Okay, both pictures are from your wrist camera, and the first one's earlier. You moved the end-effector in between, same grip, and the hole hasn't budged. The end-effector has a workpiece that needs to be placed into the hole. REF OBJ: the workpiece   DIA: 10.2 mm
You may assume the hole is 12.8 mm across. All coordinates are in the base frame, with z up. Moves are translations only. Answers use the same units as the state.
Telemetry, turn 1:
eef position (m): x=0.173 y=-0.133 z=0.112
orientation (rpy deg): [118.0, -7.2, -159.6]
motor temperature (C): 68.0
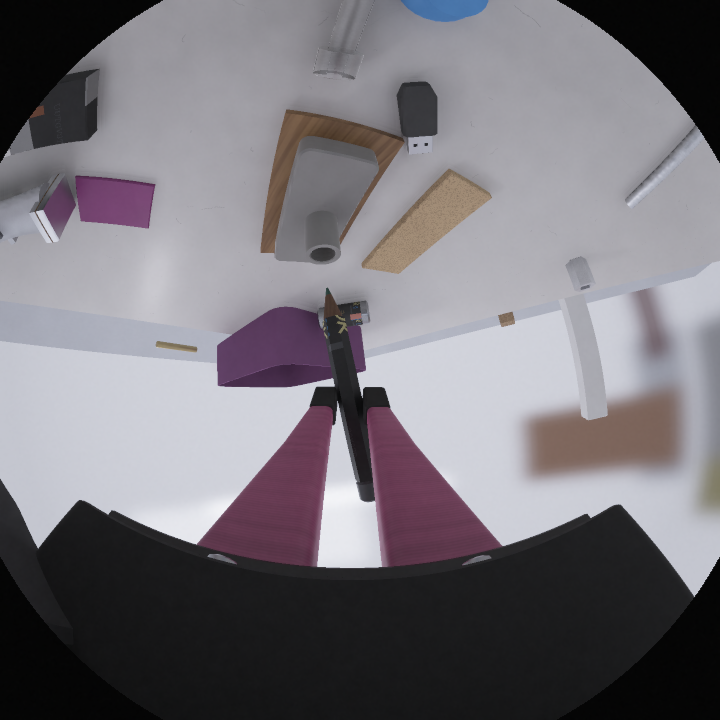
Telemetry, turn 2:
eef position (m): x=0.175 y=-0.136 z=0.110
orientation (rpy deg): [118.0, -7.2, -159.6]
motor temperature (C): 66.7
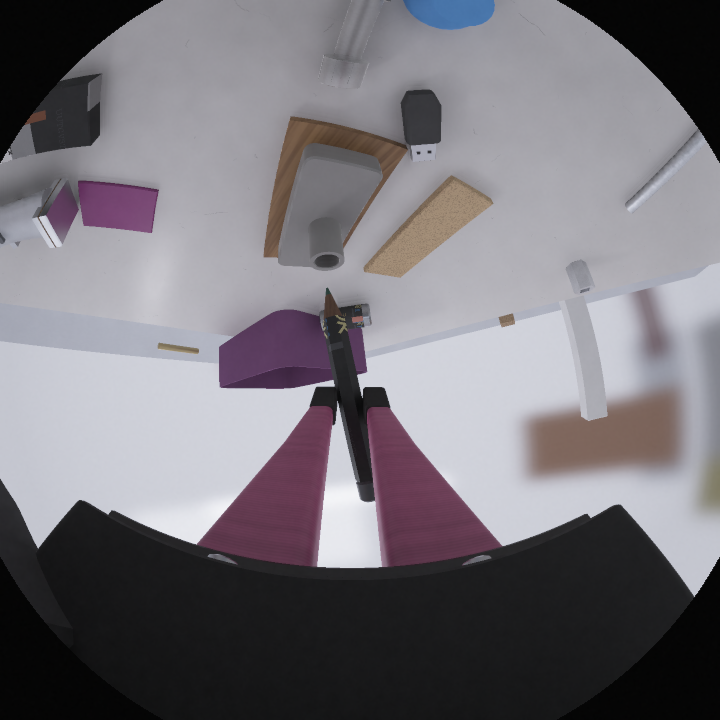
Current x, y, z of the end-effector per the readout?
x=0.175 y=-0.136 z=0.110

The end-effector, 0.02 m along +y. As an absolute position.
x=0.175 y=-0.116 z=0.110

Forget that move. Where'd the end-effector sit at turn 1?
x=0.173 y=-0.133 z=0.112

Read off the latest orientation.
[118.0, -7.2, -159.6]

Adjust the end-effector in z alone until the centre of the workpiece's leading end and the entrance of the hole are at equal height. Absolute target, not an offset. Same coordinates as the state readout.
x=0.175 y=-0.136 z=0.091
